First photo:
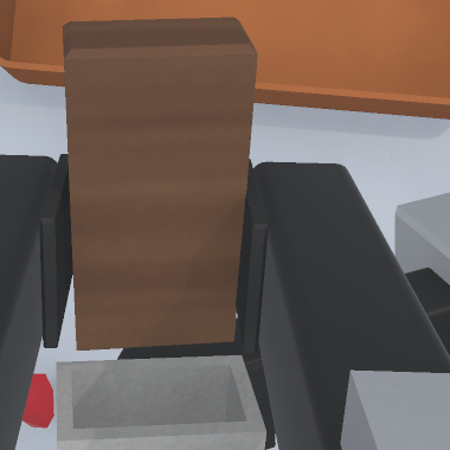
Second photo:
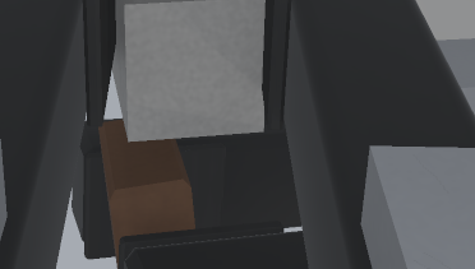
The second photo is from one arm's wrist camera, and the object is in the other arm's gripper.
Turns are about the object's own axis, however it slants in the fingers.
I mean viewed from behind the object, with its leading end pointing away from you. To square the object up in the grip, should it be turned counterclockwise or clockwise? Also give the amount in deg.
Clockwise, 7°

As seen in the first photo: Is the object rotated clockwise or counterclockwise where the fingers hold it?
Counterclockwise

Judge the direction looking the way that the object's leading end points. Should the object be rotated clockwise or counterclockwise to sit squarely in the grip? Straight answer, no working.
Clockwise
